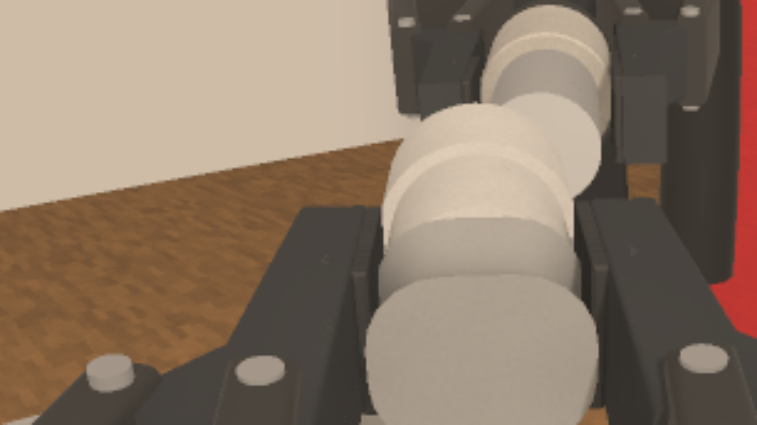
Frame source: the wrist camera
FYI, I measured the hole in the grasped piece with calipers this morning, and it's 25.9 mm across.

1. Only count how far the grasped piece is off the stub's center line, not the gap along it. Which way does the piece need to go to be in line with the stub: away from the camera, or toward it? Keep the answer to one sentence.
It needs to go away from the camera.
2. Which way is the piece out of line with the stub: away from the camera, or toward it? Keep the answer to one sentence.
It is out of line toward the camera.
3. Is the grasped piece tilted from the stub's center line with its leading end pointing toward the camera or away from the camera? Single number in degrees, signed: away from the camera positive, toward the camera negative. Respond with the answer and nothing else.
3
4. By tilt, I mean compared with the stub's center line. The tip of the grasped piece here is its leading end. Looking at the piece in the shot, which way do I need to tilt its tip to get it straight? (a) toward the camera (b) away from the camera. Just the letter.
a
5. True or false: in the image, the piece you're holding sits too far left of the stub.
True
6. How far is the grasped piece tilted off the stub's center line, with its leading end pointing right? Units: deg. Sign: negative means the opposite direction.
-6
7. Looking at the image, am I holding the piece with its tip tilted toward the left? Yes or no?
Yes
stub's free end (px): (540, 150)
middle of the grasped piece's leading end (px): (477, 188)
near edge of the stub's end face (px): (551, 93)
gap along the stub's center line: 31.6 mm
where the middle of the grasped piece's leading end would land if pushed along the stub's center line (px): (492, 127)
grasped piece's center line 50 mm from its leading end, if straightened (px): (438, 344)
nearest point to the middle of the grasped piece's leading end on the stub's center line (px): (534, 215)
